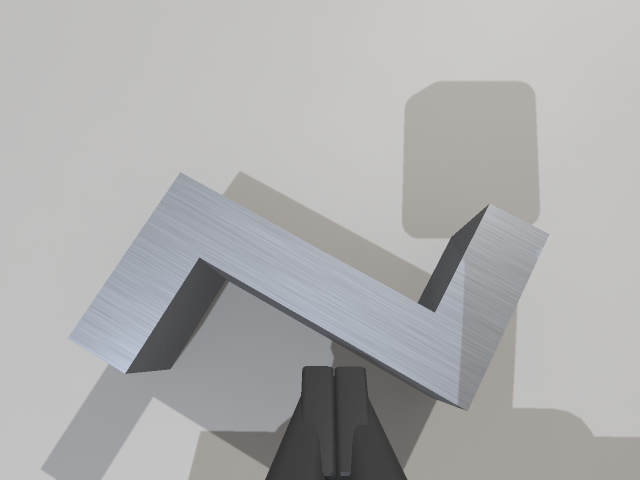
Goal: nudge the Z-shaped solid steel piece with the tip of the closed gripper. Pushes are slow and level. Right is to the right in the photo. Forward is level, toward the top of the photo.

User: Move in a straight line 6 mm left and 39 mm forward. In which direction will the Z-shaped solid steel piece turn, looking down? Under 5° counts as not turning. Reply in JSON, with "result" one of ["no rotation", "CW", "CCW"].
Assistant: {"result": "CCW"}
